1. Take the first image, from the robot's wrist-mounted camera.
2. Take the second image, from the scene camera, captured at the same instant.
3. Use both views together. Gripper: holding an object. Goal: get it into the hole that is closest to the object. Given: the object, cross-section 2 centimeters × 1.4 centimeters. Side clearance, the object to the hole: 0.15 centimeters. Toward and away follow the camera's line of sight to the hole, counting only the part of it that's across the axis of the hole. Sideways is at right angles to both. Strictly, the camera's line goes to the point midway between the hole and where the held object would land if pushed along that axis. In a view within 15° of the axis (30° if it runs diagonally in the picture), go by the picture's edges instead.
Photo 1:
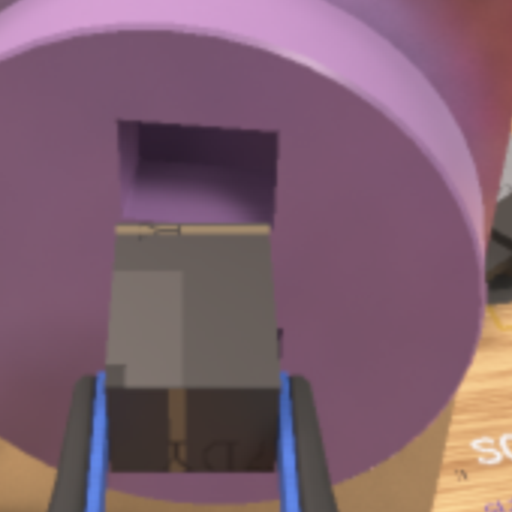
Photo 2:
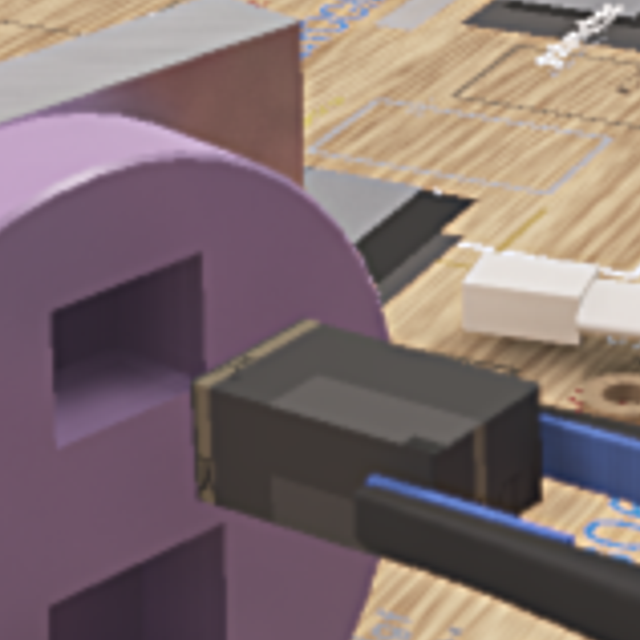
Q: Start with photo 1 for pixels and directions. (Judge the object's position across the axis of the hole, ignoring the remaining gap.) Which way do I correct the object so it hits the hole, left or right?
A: left
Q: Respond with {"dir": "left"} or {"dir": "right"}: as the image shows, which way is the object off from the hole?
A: {"dir": "right"}
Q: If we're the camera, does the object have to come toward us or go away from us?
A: toward us
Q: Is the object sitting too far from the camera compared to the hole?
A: Yes
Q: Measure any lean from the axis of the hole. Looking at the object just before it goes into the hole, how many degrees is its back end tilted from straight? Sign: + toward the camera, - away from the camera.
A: +3°
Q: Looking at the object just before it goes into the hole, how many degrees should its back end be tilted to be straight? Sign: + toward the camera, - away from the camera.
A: -3°
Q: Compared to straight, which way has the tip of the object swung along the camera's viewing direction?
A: Away from the camera
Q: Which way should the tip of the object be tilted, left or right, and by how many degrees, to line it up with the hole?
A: Right, 8 degrees
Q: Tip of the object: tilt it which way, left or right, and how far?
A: 8° to the right
